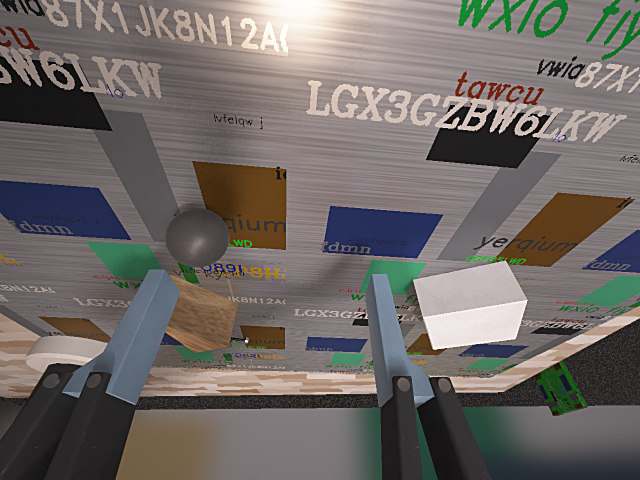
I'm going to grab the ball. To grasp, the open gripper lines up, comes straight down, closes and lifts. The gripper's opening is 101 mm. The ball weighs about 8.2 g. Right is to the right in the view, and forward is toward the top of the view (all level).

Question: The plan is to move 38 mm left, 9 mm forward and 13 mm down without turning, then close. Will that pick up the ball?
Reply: Yes

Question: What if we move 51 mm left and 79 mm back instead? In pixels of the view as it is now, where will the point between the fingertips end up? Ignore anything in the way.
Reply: (217, 340)

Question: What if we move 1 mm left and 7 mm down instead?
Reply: (271, 271)
